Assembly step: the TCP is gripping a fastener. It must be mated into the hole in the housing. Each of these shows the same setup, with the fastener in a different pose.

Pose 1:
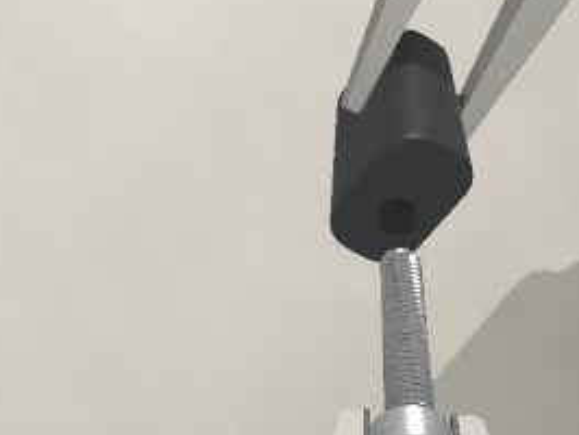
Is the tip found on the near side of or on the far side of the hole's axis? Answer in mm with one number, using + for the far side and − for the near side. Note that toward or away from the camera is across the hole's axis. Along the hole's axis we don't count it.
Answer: 0.0
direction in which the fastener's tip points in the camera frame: [0.08, -0.47, 0.88]

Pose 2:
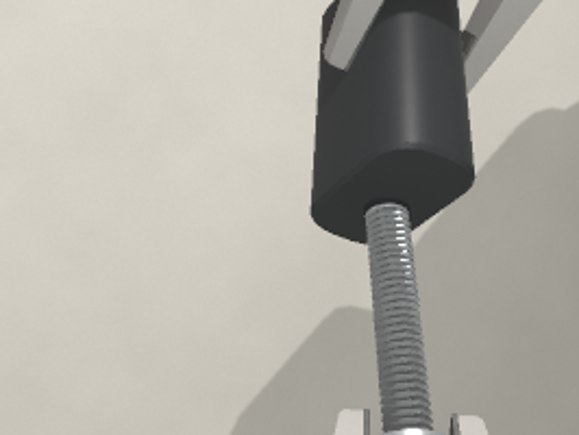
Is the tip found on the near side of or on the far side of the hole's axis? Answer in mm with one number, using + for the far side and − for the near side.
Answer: -1.6
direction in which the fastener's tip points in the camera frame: [-0.01, -0.78, 0.63]

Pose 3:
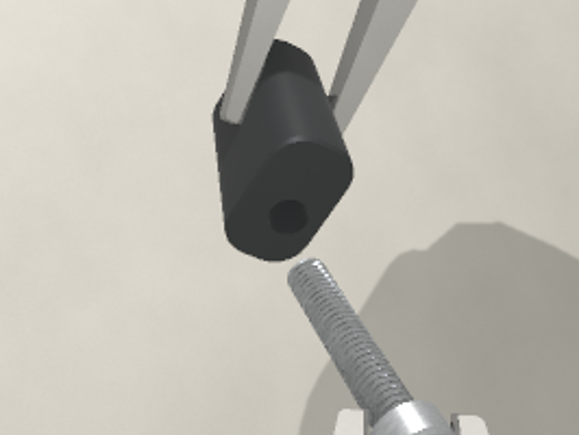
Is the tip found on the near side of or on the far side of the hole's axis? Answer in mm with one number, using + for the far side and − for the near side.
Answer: -5.2
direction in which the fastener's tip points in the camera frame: [-0.36, -0.42, 0.83]

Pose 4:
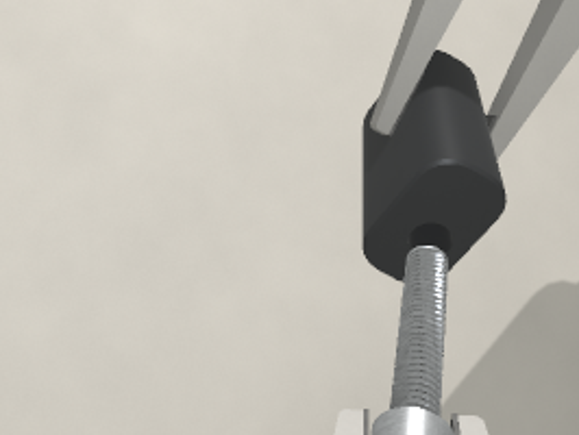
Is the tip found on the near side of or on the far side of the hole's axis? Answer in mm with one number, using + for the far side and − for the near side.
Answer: -7.1
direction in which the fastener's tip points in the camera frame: [0.20, -0.49, 0.85]

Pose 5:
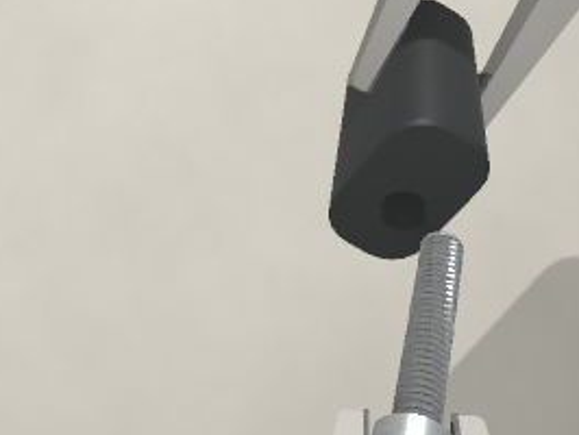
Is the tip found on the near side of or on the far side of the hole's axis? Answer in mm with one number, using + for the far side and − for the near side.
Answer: 6.6
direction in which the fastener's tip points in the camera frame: [0.26, -0.59, 0.77]

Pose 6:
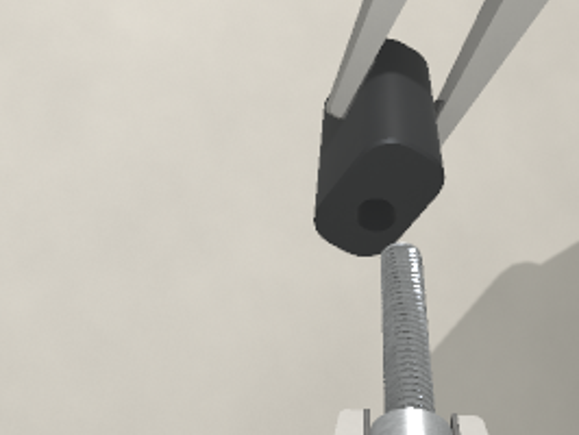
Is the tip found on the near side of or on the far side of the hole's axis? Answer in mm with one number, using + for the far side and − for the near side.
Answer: -10.2
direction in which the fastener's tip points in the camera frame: [0.08, -0.51, 0.86]
